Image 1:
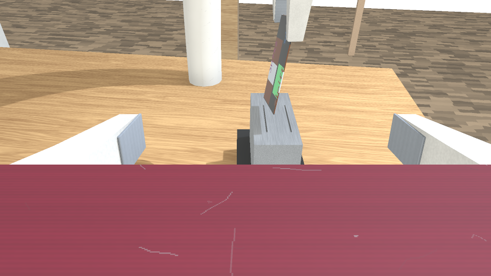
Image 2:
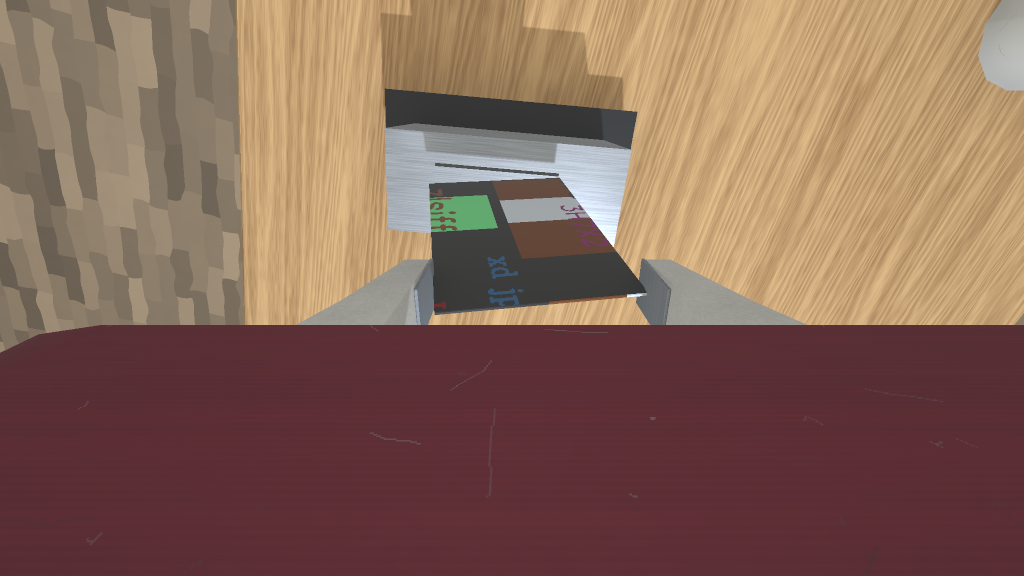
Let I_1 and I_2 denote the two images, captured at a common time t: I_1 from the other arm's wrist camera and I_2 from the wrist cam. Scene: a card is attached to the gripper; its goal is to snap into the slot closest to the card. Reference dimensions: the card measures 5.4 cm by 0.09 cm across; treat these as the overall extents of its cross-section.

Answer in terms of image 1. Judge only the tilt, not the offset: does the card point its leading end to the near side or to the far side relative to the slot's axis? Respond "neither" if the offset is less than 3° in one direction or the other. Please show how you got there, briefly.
If it were straight, the card would be seen about 62° from end-on
It's seen about 74° from end-on
Its tail end leans 74 - 62 = 12° to the far side, so its leading end points to the near side
=> near side
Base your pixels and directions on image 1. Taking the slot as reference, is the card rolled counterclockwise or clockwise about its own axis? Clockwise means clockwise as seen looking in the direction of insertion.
counterclockwise
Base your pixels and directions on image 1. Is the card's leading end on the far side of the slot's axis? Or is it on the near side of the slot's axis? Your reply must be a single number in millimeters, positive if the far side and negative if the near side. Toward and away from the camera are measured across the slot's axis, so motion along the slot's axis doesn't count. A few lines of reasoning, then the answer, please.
Leading end at (268, 105), slot at (265, 117)
Gap along the axis ≈ 13.9 mm
Pushed straight in, it lands at (267, 117)
Its miss has a component of 0.2 px to the far side
Scale that way ≈ 0.49 px/mm
Offset = 0.2 / 0.49 = 0.4 mm
=> +0.4
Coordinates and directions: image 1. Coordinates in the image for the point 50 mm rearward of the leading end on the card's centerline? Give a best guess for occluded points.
(279, 55)
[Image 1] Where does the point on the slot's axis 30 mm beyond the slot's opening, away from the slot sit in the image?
(266, 91)
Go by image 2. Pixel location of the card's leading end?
(495, 181)
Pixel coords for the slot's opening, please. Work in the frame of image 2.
(497, 169)
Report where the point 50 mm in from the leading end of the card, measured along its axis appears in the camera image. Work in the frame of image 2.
(518, 236)
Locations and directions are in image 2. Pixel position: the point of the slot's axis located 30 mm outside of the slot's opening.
(494, 180)
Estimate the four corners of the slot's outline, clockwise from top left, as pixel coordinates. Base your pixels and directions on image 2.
(437, 162), (556, 173), (556, 176), (437, 166)
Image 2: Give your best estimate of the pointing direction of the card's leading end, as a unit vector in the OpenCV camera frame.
[-0.17, -0.56, 0.81]
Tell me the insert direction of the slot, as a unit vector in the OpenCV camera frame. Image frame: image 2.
[0.00, -0.39, 0.92]
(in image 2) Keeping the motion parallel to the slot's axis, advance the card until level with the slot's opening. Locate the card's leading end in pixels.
(496, 176)
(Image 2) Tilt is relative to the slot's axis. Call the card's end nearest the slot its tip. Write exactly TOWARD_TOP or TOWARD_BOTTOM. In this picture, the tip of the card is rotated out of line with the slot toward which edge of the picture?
TOWARD_TOP
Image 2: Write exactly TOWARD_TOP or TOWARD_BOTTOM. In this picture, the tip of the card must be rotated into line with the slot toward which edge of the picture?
TOWARD_BOTTOM
